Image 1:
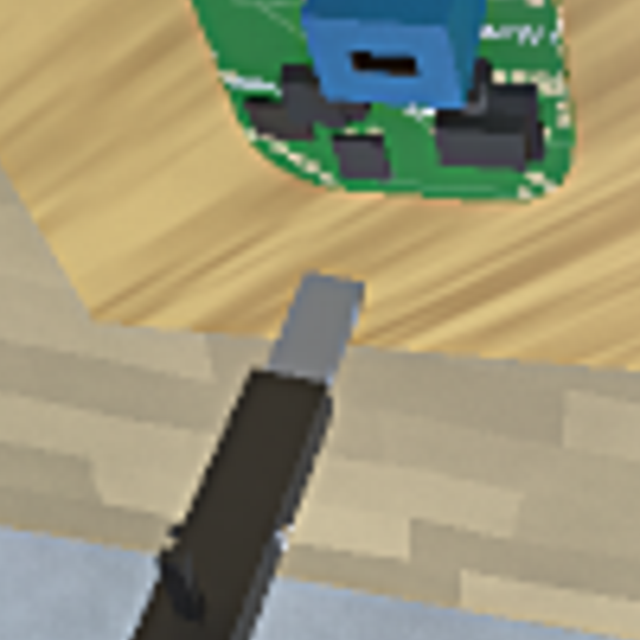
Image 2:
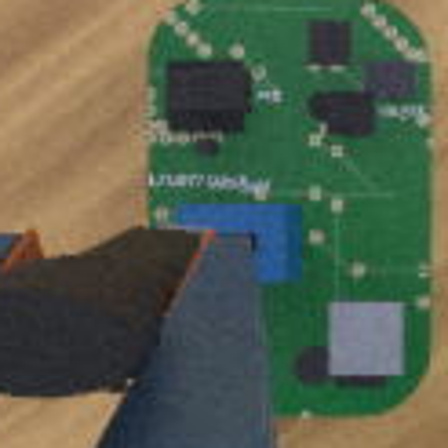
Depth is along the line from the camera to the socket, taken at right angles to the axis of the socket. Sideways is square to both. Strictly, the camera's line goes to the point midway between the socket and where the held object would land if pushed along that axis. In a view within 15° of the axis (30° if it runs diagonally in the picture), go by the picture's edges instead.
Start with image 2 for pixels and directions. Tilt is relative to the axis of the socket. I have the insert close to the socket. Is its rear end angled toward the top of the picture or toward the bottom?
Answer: Bottom

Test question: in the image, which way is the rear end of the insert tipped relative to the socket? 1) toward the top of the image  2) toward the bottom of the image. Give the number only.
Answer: 2

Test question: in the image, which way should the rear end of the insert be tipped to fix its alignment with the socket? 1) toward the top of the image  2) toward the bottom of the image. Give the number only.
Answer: 1

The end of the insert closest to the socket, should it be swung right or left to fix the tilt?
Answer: It should be swung right.

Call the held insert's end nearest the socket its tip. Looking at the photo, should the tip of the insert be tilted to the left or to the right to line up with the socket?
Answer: To the right.

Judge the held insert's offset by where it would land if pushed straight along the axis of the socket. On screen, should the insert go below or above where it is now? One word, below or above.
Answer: below

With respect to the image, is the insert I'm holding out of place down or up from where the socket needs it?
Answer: up

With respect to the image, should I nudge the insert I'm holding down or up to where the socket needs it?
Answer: down
